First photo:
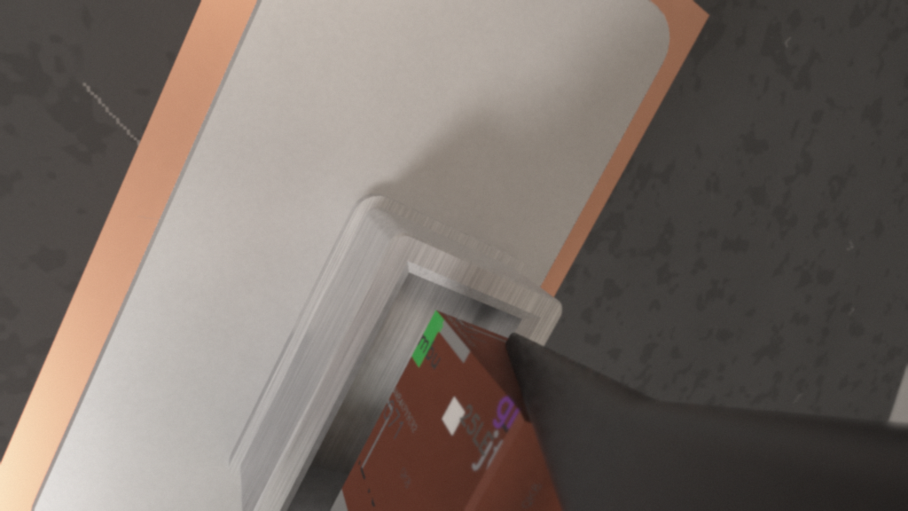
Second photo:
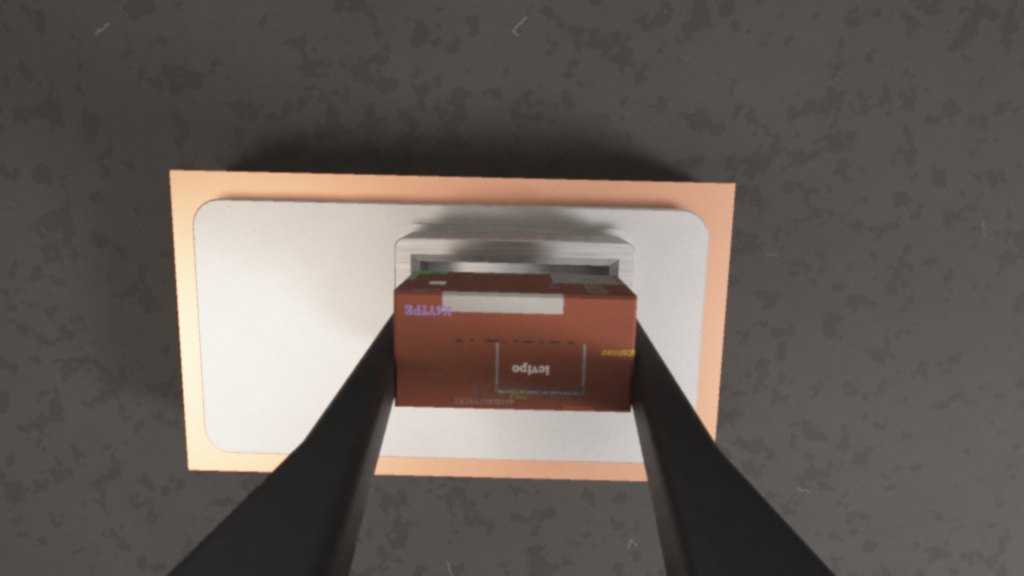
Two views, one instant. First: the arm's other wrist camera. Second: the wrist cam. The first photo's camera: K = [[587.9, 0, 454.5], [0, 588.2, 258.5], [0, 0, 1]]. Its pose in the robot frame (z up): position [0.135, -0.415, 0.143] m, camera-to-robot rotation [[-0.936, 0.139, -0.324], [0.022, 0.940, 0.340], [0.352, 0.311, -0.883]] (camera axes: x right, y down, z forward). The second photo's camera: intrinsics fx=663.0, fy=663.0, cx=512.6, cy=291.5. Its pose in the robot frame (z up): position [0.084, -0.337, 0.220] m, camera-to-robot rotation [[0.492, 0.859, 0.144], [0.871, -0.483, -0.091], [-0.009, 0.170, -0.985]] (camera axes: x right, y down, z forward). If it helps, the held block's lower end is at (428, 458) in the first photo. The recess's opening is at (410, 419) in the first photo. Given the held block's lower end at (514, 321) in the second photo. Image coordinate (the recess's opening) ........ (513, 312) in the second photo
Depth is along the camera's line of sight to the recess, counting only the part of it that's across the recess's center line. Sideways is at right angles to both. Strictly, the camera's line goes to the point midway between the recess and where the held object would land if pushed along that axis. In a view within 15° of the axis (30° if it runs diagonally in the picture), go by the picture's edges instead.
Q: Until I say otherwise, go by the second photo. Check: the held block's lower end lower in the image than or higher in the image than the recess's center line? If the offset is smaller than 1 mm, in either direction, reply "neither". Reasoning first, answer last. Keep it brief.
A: Leading end at (514, 321), recess at (513, 312)
Gap along the axis ≈ 10.8 mm
Pushed straight in, it lands at (515, 312)
Its miss has a component of 0.2 px down in the image
Scale that way ≈ 3.94 px/mm
Offset = 0.2 / 3.94 = 0.1 mm
=> neither
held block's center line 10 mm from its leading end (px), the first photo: (450, 501)
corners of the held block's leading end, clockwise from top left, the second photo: (418, 273), (613, 278), (608, 369), (418, 364)
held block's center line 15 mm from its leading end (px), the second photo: (514, 337)
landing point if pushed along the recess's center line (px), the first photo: (409, 420)
